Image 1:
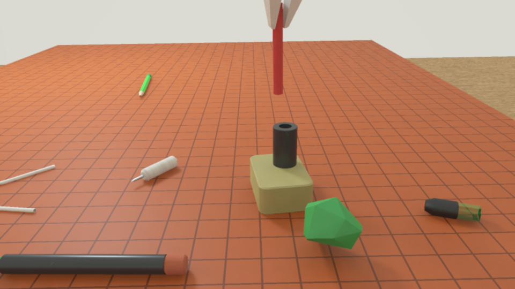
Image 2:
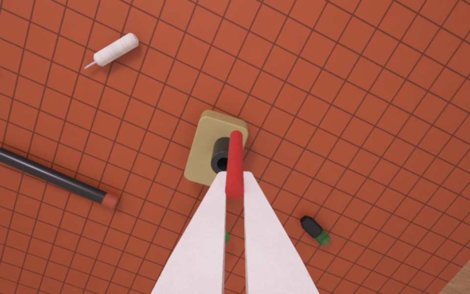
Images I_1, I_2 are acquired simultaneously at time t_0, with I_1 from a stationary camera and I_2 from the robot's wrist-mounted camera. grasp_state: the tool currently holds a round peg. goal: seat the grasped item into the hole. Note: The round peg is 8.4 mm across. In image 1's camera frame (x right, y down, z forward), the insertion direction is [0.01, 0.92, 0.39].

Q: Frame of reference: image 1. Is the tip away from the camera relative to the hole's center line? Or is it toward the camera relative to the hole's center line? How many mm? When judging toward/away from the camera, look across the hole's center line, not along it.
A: Away, 29.1 mm
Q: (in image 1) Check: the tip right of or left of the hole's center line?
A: Left
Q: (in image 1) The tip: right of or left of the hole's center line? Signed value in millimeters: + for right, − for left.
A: -6.1
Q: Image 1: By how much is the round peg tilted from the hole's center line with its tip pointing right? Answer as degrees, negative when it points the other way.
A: 1
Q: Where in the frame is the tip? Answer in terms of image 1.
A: (278, 93)
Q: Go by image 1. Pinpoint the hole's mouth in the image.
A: (285, 126)
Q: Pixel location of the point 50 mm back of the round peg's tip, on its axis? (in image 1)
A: (277, 33)
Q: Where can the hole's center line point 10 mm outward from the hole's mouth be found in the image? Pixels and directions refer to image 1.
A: (285, 114)
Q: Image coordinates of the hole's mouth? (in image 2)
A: (224, 164)
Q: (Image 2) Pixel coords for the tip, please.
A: (236, 136)
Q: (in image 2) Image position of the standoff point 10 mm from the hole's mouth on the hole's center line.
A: (223, 169)
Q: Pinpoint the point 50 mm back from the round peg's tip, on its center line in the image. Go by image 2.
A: (235, 168)
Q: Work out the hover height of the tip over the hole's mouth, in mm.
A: 18.9 mm
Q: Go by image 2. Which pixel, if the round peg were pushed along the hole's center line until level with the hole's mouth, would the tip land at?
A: (236, 127)
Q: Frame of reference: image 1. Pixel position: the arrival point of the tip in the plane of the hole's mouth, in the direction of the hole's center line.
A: (278, 114)
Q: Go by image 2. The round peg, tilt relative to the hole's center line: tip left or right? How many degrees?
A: Right, 1°
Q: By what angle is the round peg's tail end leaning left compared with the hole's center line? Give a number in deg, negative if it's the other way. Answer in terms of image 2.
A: 1
